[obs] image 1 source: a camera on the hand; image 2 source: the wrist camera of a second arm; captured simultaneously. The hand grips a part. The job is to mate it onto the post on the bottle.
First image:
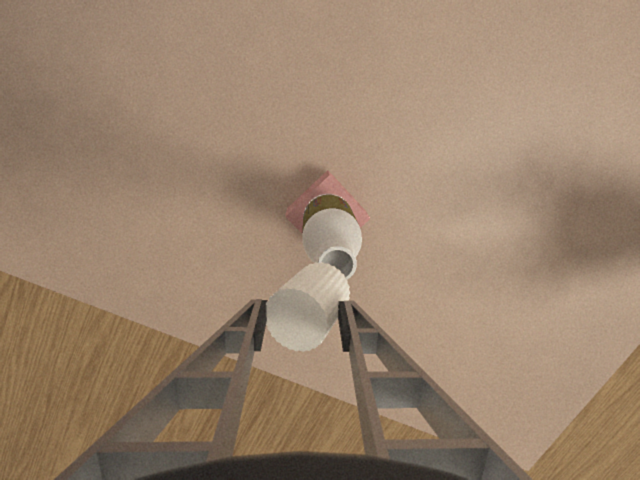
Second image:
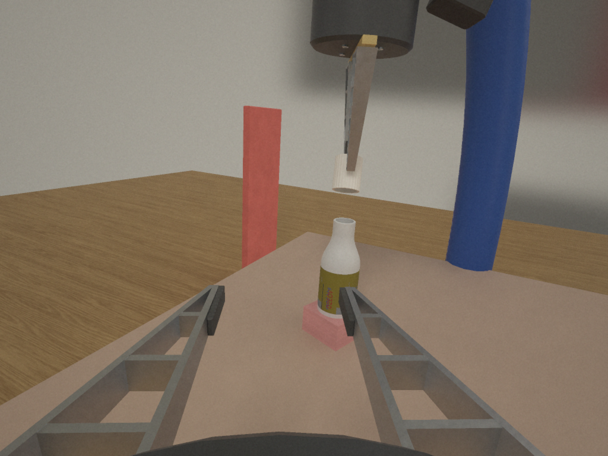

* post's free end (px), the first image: [337, 265]
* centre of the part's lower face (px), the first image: [322, 289]
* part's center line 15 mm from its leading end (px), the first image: [309, 303]
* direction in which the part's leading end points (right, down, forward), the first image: [0.32, -0.24, 0.92]
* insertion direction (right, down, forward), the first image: [-0.05, -0.32, 0.95]
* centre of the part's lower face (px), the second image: [345, 190]
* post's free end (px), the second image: [344, 220]
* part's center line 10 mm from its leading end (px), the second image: [346, 179]
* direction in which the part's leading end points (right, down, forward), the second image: [-0.12, 0.99, -0.08]
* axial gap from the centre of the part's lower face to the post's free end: 25 mm
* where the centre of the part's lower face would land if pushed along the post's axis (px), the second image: [343, 218]
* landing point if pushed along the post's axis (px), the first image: [320, 266]

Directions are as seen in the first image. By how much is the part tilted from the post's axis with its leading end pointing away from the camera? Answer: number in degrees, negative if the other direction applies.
+6.7

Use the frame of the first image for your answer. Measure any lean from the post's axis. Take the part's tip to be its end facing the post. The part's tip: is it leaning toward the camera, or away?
away

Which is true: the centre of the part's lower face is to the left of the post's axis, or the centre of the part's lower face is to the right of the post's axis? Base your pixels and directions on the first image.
left

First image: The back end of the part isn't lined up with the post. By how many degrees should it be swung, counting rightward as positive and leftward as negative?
+20.7°

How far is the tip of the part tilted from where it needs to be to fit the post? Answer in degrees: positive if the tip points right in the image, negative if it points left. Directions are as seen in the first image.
+20.7°
